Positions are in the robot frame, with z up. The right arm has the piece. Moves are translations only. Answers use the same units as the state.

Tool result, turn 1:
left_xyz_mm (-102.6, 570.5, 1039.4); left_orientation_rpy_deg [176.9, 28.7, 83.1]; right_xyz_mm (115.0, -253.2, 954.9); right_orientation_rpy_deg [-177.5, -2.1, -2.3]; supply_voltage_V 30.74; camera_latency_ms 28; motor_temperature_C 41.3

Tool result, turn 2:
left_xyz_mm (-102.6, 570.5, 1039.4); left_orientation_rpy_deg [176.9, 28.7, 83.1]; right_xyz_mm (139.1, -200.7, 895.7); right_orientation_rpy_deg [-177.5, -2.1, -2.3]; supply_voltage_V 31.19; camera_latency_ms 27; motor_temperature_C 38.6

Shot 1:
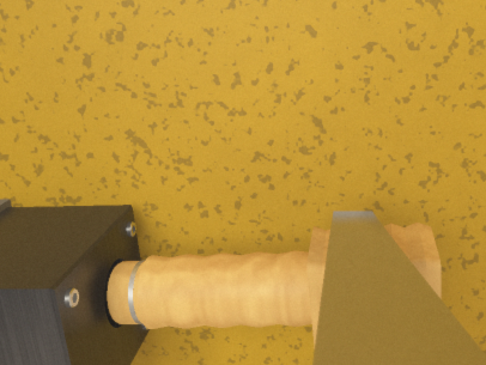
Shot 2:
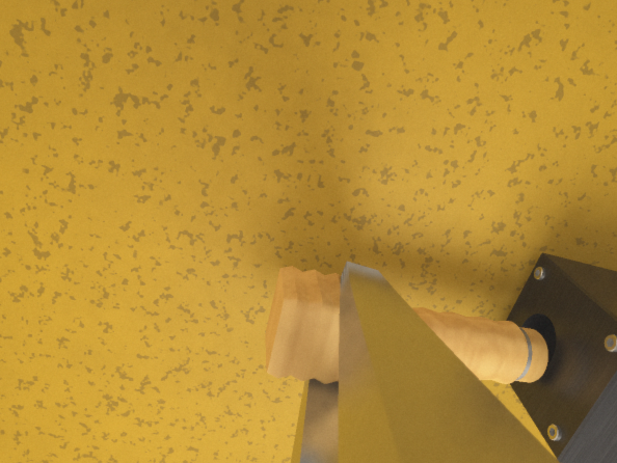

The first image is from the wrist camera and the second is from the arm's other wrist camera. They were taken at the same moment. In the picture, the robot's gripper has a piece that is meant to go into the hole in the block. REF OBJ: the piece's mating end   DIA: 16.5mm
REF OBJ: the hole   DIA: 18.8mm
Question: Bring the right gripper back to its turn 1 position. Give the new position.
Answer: (115.0, -253.2, 954.9)

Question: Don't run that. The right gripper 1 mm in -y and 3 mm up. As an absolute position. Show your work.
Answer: Now at (139.1, -200.7, 895.7)
Move by (0.0, -1.0, 3.0)
x: 139.1 + 0.0 = 139.1
y: -200.7 - 1.0 = -201.7
z: 895.7 + 3.0 = 898.7
=> (139.1, -201.7, 898.7)
